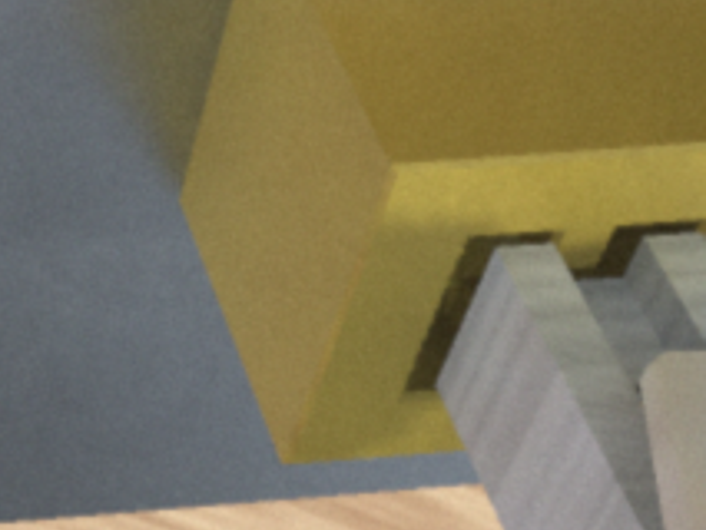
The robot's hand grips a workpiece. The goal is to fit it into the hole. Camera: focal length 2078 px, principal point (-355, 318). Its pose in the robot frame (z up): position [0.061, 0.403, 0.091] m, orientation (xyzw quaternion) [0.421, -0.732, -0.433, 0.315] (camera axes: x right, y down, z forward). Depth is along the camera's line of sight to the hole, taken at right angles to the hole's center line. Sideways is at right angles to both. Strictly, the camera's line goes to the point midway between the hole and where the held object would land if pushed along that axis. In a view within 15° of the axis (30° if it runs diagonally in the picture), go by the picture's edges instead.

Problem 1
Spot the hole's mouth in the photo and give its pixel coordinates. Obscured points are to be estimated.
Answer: (549, 314)
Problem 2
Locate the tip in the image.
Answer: (563, 311)
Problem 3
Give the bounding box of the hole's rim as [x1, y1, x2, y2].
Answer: [409, 226, 699, 395]
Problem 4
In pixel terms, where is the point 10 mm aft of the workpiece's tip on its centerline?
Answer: (627, 429)
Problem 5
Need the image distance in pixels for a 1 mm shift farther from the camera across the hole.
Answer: 8.9
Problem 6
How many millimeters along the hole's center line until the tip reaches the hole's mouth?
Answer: 0.2 mm
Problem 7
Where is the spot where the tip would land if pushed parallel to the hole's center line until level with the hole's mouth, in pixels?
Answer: (562, 309)
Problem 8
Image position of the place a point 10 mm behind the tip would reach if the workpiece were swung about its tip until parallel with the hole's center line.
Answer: (627, 429)
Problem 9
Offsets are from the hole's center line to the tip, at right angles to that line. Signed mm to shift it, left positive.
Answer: 0.8 mm
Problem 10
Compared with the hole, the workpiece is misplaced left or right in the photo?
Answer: Right
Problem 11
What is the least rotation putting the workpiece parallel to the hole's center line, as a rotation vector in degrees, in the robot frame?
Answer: [0, 0, 0]
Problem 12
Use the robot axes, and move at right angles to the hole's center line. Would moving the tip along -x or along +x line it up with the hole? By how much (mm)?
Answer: 0.1 mm +x
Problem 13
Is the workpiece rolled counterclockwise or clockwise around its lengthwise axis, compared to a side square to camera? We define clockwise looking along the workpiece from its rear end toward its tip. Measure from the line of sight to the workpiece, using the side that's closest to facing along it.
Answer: Clockwise
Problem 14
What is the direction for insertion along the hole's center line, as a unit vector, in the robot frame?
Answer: [-0.25, 0.14, -0.96]
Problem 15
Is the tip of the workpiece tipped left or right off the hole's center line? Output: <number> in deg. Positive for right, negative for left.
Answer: 0
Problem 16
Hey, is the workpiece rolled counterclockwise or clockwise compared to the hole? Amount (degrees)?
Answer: 0 degrees
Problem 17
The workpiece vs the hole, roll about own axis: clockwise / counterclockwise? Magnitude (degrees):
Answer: 0 degrees
